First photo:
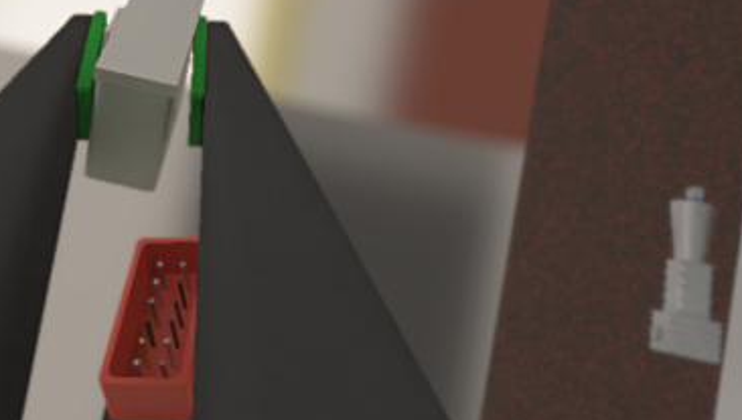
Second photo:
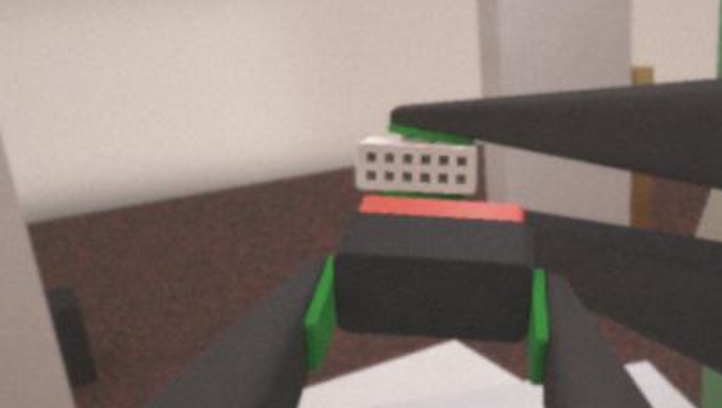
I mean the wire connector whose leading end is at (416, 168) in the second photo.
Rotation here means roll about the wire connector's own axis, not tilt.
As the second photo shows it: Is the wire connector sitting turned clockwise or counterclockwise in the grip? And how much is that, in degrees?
7 degrees counterclockwise
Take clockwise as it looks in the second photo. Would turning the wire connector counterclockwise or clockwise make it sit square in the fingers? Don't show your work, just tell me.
clockwise
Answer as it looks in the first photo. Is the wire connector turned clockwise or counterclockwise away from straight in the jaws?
clockwise
